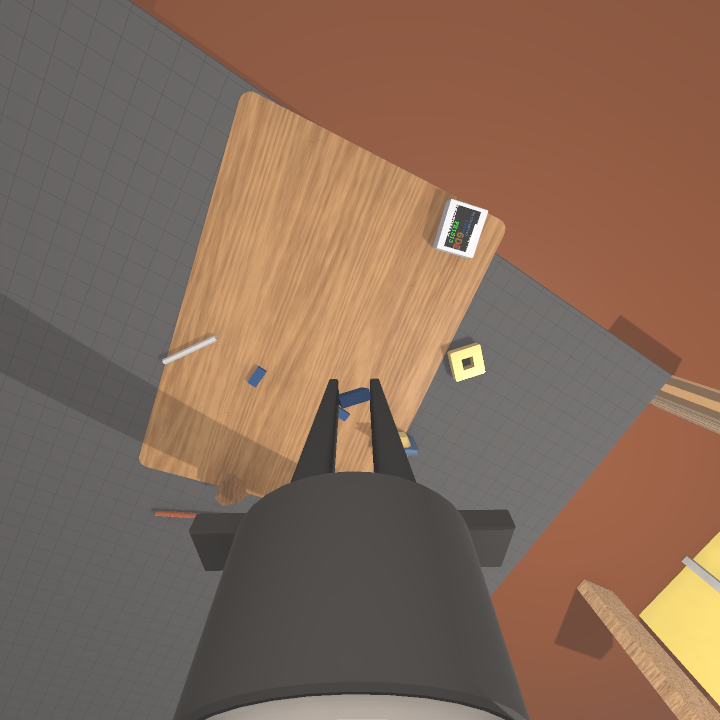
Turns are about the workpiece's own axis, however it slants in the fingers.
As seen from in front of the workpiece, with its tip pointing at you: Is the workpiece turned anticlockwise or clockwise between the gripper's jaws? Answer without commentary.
clockwise
